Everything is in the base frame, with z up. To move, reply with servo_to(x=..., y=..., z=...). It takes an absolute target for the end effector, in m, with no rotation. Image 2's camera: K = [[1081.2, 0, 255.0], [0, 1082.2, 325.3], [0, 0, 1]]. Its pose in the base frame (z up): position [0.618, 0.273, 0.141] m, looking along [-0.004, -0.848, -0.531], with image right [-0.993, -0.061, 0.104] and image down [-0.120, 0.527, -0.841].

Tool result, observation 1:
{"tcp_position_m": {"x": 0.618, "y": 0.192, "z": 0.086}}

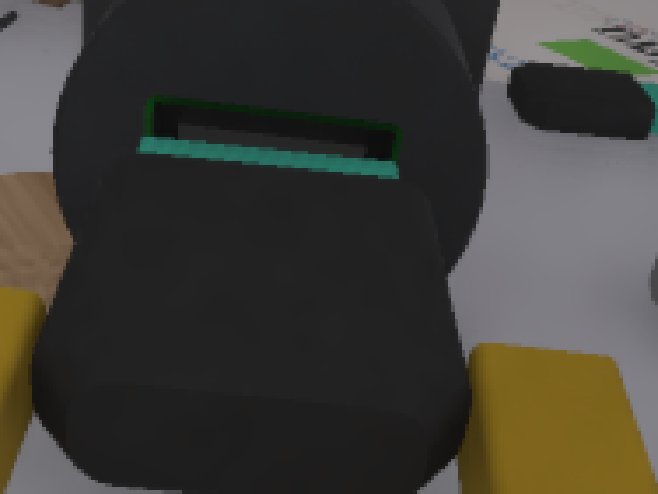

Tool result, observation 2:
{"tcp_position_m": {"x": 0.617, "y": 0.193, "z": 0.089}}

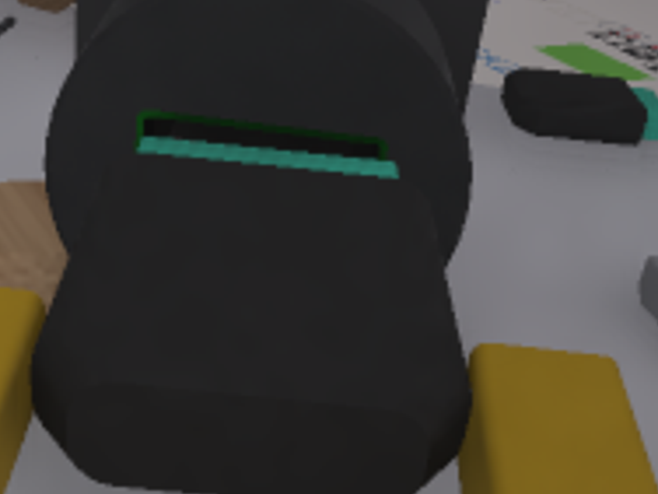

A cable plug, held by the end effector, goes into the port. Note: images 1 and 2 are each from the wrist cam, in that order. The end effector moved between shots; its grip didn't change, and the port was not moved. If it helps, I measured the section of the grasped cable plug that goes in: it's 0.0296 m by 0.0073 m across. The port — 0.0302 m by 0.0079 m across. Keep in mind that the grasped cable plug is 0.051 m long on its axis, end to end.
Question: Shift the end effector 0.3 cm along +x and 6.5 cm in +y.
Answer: servo_to(x=0.620, y=0.258, z=0.089)
